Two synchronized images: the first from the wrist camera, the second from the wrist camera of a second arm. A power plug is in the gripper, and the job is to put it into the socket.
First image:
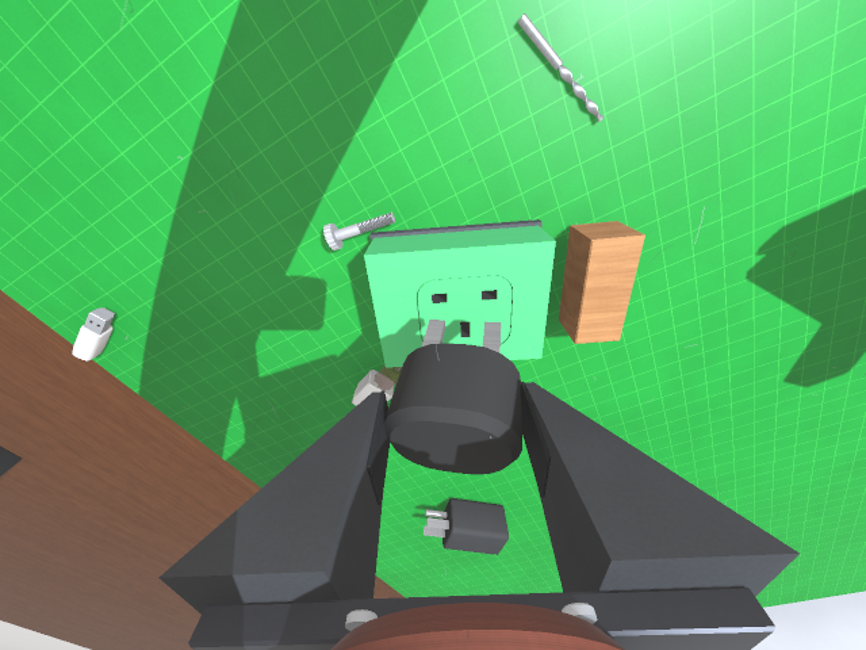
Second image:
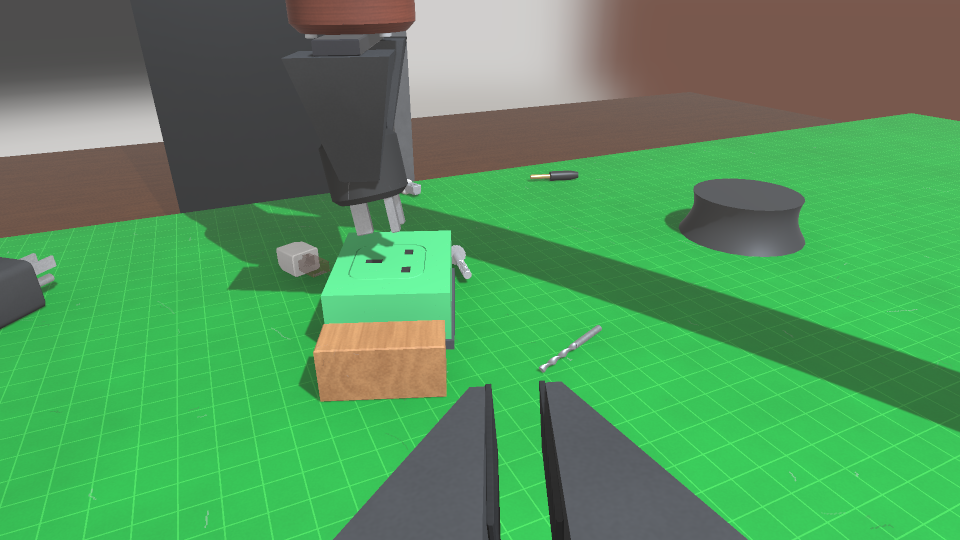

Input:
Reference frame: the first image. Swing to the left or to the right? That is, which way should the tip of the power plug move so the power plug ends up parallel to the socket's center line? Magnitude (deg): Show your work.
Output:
Tip at [465, 340]
30 mm back along its center line: [456, 400]
If it were straight, that would be at [473, 390]
The difference has a component of 18.4 px to the left
At about 2.91 px/mm, that's 18.4 / 2.91 = 6.3 mm
Its tail end leans asin(6.3 / 30) = 12° that way, so its tip points to the right
Answer: Left, 12°
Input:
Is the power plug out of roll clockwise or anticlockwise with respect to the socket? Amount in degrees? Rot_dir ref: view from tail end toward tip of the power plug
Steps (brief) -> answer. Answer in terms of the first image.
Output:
Across its tip, its midline runs from [432, 339] to [500, 342]
Matched to the socket, that would run from [432, 338] to [500, 343]
So it's rolled about 0°
Answer: 0°
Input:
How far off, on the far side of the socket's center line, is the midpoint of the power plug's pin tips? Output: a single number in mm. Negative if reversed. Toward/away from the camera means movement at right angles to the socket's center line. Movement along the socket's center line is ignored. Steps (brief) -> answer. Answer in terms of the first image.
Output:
The first image: tip at [465, 340], socket at [464, 315]
The second image: tip at [380, 231], socket at [388, 260]
Let g be the gap along the axis, d the offset away from the first image's camera, and s the offset to the right in the first image
s ≈ -1.4 mm
In the first image it looks 10.5 mm out along the axis: 0.5 g + 0.87 d + 0.01 s = 10.5
In the second image it looks 15.2 mm out along the axis: 0.91 g + 0.01 d - 0.41 s = 15.2
Solving: g = 16.0 mm, d = 2.9 mm
Answer: 2.9
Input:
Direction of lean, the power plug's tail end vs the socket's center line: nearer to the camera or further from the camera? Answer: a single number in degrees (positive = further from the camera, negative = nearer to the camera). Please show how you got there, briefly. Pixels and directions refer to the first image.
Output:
Tip at [465, 340]
30 mm back along its center line: [456, 400]
If it were straight, that would be at [473, 390]
The difference has a component of 10.4 px further from the camera
At about 2.16 px/mm, that's 10.4 / 2.16 = 4.8 mm
Its tail end leans asin(4.8 / 30) = 9° that way, so its tip points nearer to the camera
Answer: 9
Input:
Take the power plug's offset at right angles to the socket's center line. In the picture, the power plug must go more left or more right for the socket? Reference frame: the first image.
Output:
More right
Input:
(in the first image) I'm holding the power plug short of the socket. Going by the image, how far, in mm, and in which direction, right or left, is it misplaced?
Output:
1.4 mm, left
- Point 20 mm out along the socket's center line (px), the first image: [469, 339]
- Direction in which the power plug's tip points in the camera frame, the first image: [0.18, -0.66, 0.72]
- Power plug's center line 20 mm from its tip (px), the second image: [370, 192]
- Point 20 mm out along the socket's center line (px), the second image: [385, 224]
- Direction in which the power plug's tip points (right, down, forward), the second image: [0.20, 0.95, 0.24]
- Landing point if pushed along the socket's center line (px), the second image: [383, 260]
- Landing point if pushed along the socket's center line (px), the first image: [462, 321]
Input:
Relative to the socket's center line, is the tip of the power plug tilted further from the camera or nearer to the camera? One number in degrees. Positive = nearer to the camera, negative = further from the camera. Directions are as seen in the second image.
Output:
13
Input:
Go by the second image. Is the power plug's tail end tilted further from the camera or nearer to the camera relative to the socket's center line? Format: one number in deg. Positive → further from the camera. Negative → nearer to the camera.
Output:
13
